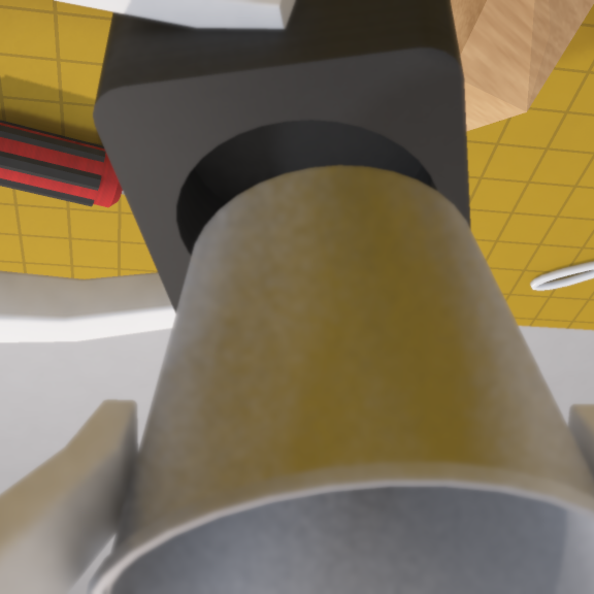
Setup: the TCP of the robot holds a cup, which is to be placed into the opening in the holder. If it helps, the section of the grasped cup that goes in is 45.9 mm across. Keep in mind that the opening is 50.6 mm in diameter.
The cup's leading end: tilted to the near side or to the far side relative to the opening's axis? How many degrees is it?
2.0° to the far side
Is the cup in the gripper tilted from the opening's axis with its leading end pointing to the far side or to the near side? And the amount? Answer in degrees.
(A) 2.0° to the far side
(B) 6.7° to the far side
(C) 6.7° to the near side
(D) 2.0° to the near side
A
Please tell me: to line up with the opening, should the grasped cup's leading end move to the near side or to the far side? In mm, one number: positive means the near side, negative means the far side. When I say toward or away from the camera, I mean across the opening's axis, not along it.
-16.5
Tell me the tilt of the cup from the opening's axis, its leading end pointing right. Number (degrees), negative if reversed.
-2.5
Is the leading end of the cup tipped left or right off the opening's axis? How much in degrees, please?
2.5° left
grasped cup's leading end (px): (334, 275)
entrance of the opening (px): (309, 222)
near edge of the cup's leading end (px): (332, 166)
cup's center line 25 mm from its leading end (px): (346, 402)
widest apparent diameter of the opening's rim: 264 px
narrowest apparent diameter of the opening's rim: 184 px
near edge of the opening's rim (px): (305, 120)
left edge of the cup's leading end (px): (191, 283)
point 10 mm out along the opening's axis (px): (309, 261)
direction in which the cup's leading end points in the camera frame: [-0.07, -0.75, 0.66]
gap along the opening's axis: 27.8 mm
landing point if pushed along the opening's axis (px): (329, 157)
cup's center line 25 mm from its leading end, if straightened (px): (338, 406)
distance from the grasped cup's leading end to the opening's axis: 17.0 mm
